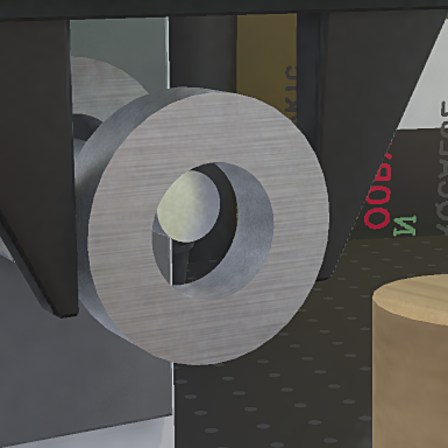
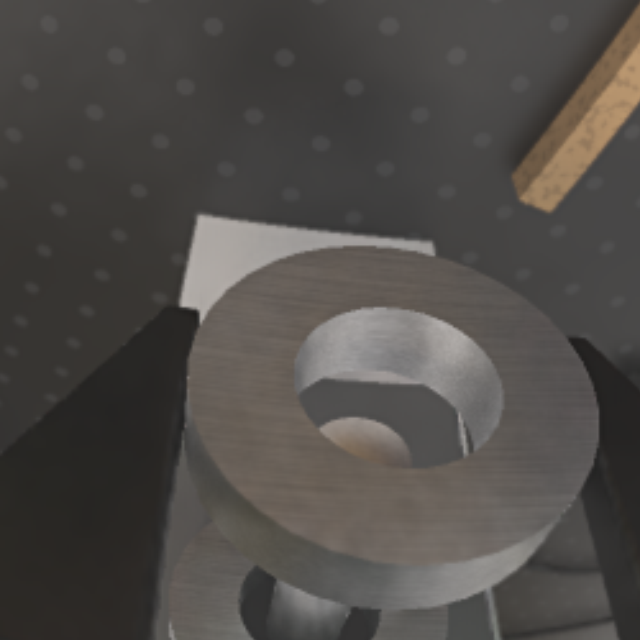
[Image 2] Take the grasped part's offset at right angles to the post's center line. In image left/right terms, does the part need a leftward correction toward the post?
Yes

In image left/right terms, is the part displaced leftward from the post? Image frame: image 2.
No

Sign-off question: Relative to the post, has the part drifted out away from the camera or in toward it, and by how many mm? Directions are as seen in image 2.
Out away from the camera, 2.3 mm

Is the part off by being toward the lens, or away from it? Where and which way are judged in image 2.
Away from the lens, 2.3 mm.

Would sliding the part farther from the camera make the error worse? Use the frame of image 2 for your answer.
Yes
